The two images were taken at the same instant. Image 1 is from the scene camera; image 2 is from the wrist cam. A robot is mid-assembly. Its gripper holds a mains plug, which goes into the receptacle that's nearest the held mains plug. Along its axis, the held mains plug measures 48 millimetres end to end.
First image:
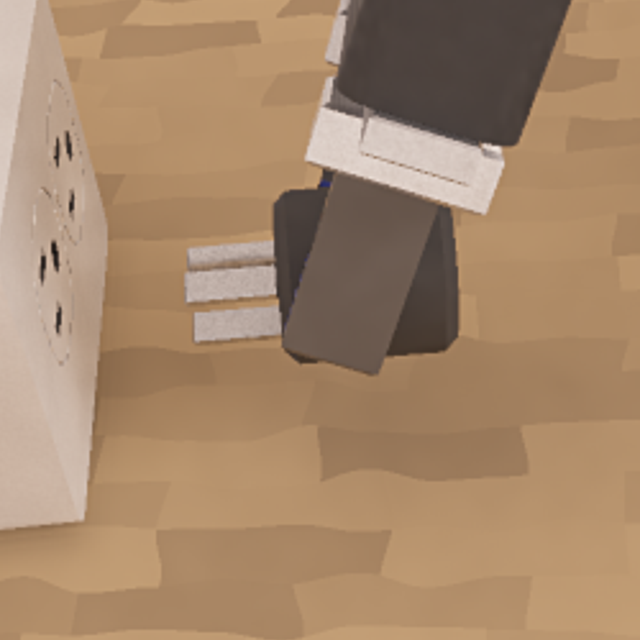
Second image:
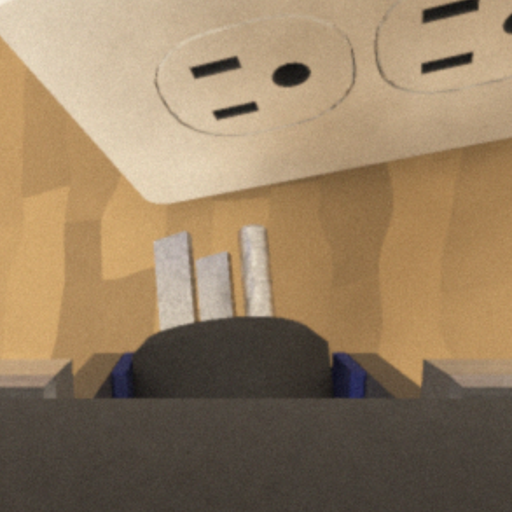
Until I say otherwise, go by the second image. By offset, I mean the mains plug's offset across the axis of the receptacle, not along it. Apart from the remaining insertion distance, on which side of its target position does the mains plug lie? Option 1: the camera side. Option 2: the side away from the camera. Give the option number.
2
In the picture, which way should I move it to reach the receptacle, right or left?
right
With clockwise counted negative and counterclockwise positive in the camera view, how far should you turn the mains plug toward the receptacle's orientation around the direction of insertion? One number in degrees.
-15°
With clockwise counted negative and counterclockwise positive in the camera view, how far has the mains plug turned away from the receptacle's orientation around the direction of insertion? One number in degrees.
+15°
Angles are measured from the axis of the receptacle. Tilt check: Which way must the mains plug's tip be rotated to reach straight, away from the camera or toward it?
The tip must be rotated 3° away from the camera.
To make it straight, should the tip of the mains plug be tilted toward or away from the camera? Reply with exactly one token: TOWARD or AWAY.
AWAY
